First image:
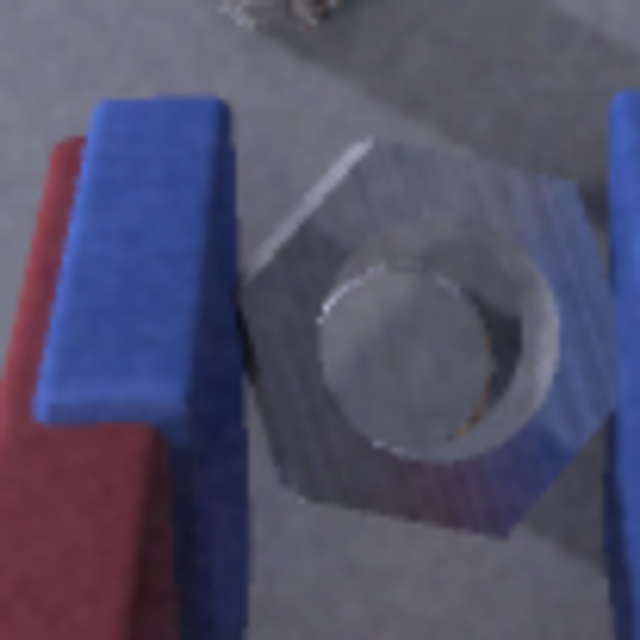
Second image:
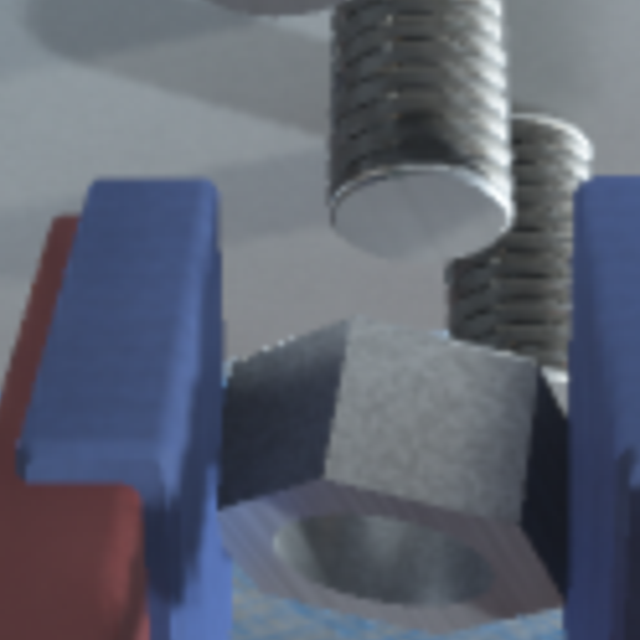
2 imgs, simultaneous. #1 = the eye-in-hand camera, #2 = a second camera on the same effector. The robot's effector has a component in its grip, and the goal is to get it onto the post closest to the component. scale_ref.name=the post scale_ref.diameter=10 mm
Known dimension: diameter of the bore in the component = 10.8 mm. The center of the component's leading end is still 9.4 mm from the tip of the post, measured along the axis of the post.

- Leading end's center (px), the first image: [411, 331]
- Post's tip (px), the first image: [398, 363]
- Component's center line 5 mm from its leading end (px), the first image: [427, 335]
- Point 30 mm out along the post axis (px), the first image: [395, 397]
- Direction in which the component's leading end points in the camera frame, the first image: [-0.18, 0.15, 0.97]
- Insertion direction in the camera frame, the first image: [-0.02, 0.15, 0.99]
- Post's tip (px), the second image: [421, 220]
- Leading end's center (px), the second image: [409, 401]
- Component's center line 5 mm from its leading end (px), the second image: [394, 494]
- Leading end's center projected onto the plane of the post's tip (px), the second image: [408, 238]
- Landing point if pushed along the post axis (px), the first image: [411, 325]
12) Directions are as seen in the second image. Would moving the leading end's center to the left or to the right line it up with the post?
Right
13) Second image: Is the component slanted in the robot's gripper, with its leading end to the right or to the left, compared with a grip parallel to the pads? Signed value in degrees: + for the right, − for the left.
9
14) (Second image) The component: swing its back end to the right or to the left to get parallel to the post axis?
Right
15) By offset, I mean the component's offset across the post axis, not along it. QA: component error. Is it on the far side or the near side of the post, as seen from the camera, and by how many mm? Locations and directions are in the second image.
Far side, 1.9 mm
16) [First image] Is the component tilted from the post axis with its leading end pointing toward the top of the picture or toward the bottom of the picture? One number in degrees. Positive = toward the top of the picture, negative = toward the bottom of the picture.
0
